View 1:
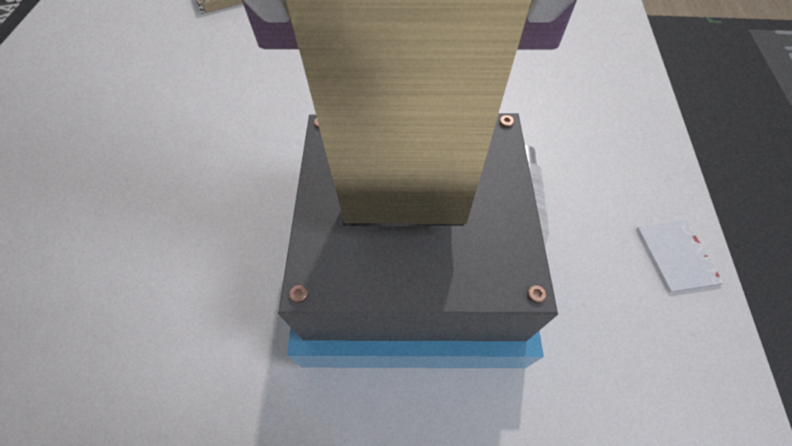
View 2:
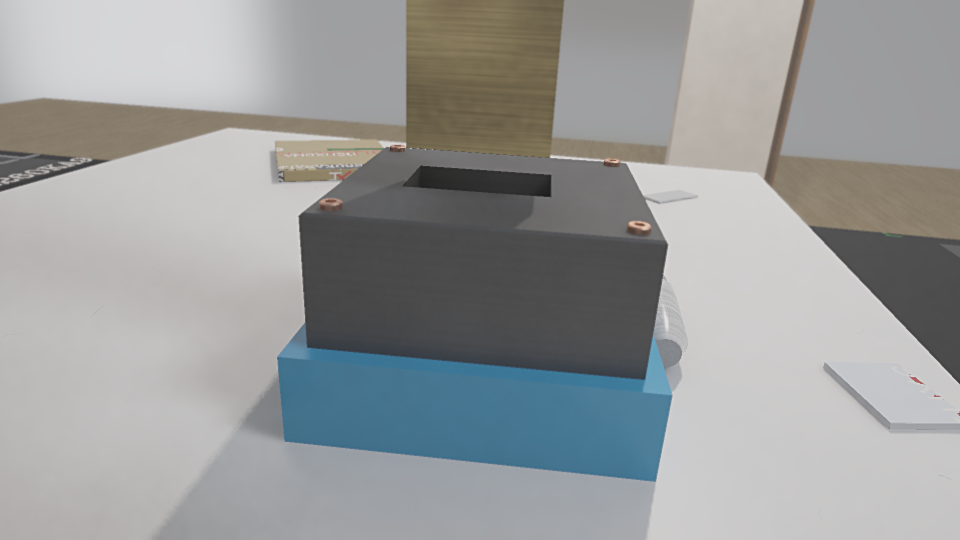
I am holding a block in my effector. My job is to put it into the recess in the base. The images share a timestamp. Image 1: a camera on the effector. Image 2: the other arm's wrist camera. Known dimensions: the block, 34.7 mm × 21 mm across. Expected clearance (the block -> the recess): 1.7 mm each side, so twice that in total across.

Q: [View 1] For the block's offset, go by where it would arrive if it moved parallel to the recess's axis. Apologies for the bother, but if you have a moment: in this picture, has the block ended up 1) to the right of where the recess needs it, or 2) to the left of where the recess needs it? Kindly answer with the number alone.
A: 1
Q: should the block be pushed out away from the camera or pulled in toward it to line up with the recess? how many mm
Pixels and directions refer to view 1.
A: pushed out away from the camera, 6.9 mm
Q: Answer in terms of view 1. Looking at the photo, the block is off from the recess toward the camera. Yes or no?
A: Yes
